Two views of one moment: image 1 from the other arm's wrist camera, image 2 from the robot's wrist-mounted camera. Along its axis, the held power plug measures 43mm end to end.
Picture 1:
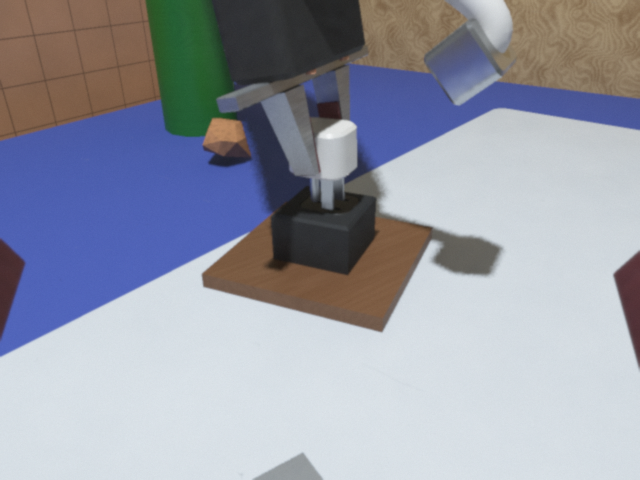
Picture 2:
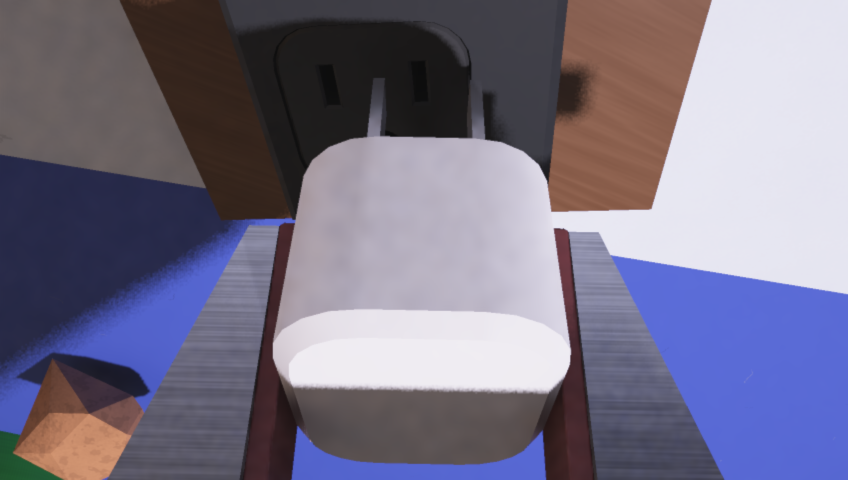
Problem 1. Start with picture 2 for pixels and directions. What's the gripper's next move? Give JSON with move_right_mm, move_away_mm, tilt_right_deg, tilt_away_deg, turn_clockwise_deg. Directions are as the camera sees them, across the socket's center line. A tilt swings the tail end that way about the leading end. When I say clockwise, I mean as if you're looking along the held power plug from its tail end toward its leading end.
{"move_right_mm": -6.9, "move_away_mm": 1.2, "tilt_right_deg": -1, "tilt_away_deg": -2, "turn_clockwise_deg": -5}
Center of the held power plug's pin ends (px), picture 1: [325, 202]
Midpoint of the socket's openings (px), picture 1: [329, 202]
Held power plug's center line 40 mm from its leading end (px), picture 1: [321, 131]
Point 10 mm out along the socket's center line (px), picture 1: [329, 185]
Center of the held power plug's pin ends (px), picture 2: [426, 125]
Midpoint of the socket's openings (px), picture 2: [379, 114]
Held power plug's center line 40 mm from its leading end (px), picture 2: [420, 384]
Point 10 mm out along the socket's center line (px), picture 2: [373, 161]
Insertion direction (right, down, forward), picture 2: [0.03, -0.76, 0.65]
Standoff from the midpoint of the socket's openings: 0.0028 m
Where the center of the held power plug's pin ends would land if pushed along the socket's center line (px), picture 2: [427, 112]
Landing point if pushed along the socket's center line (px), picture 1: [325, 207]

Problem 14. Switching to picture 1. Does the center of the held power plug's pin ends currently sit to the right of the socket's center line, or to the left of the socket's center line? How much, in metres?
Left, 0.0027 m
